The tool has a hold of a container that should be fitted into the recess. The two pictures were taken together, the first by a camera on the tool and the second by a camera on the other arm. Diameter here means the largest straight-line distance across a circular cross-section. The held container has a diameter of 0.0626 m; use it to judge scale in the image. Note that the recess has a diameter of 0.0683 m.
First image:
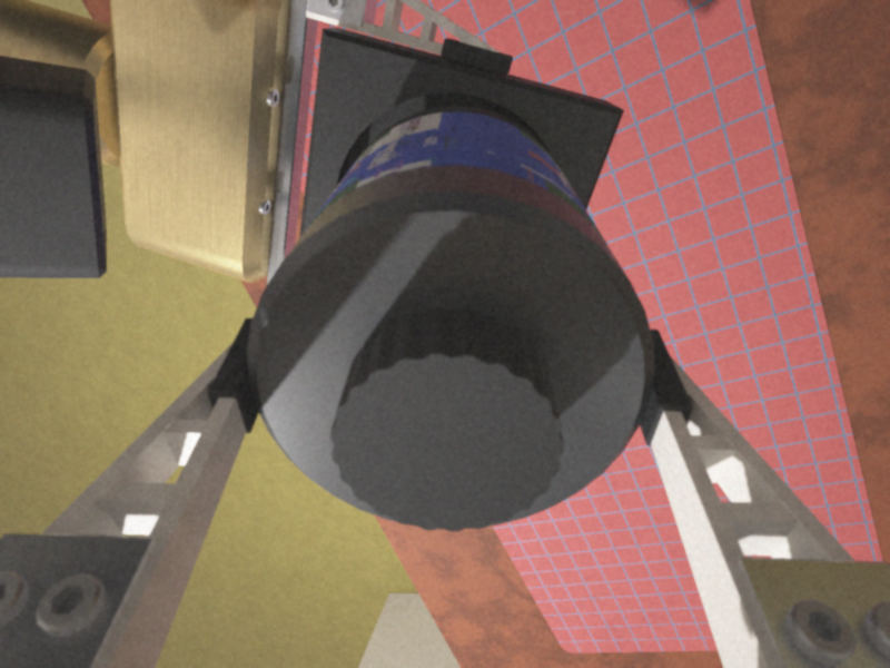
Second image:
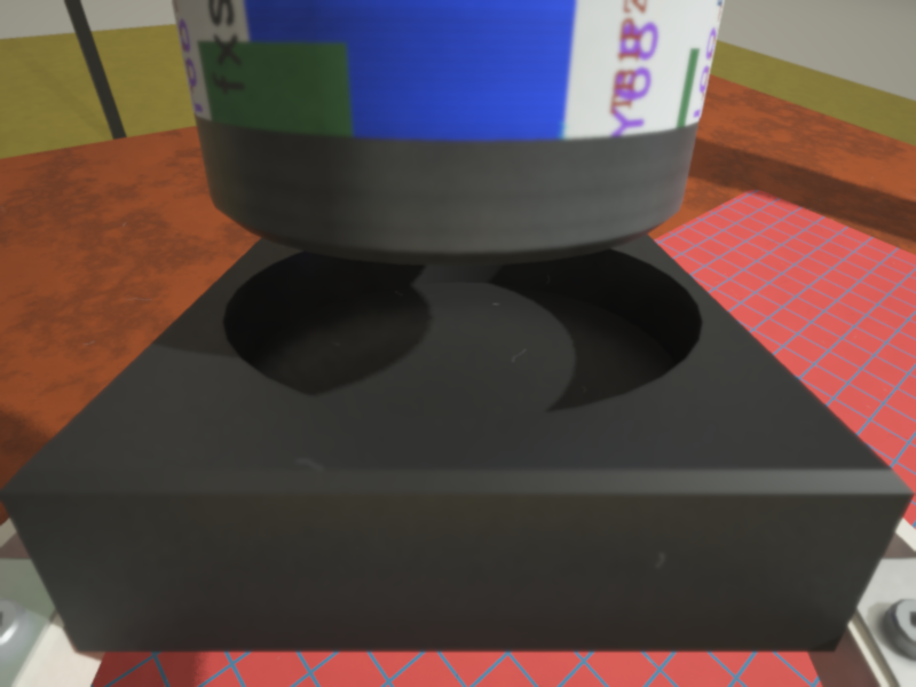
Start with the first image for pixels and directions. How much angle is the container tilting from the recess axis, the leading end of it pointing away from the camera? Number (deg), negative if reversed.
-1
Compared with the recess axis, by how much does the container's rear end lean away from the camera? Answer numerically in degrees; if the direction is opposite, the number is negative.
1
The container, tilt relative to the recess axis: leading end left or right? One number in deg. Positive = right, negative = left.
1
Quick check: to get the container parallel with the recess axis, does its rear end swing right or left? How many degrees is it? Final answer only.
1 deg right
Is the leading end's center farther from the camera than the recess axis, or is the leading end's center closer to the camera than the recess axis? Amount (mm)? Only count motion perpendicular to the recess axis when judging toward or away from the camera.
1.6 mm closer
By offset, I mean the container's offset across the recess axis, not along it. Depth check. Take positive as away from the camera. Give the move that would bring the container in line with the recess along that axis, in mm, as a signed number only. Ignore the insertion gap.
+1.6
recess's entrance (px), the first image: (448, 217)
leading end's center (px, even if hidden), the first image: (455, 227)
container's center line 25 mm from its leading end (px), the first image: (453, 262)
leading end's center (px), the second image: (448, 195)
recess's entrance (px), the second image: (461, 289)
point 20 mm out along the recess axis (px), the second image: (462, 150)
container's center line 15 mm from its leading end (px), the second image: (448, 78)
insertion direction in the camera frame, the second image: [0.00, 0.88, 0.47]
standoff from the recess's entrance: 13.7 mm
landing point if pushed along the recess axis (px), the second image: (448, 285)
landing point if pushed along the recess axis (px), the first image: (455, 212)
